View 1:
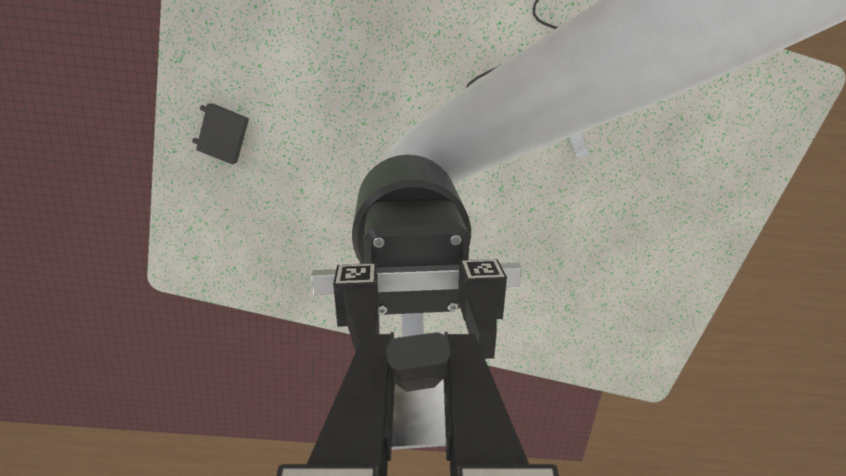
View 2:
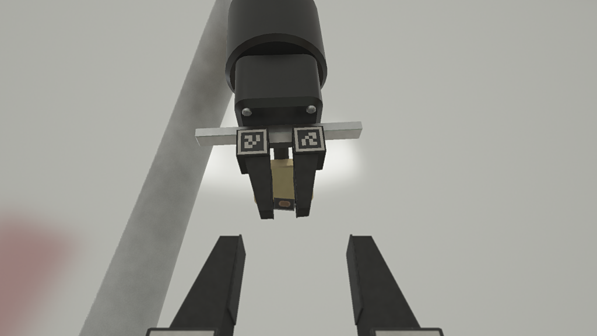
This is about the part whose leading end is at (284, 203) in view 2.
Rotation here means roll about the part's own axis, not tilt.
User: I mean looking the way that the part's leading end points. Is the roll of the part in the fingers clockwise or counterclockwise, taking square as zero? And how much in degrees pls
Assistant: 7.9° counterclockwise

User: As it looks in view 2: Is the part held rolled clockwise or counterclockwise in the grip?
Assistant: Clockwise

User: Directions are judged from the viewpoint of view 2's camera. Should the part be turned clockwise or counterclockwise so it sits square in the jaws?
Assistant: Counterclockwise
